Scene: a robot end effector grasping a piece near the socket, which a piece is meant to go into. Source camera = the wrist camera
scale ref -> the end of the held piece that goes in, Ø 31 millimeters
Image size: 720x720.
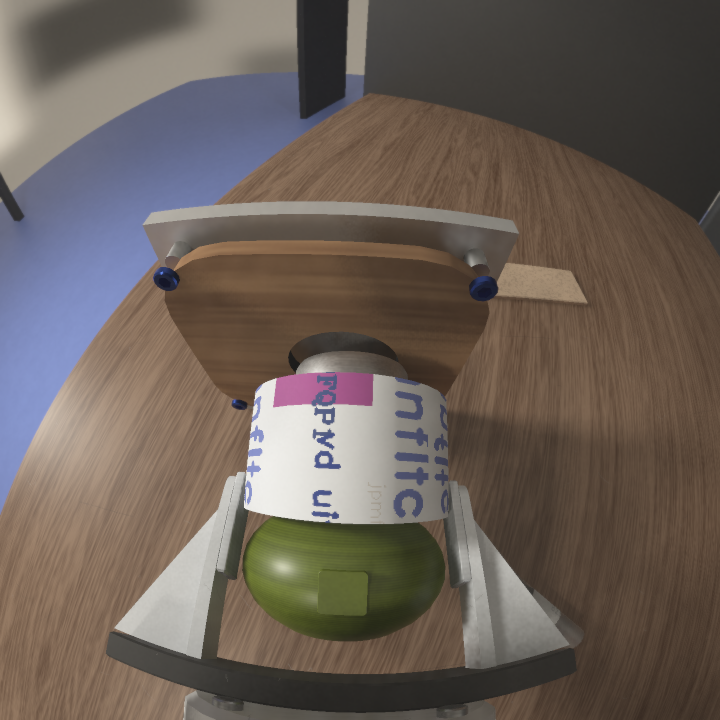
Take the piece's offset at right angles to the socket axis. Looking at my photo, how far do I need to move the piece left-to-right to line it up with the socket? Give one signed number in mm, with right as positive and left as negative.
-2.6 mm

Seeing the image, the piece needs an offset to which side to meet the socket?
The left

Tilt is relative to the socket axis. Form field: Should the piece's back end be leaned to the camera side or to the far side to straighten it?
The back end should be leaned 9° to the camera side.
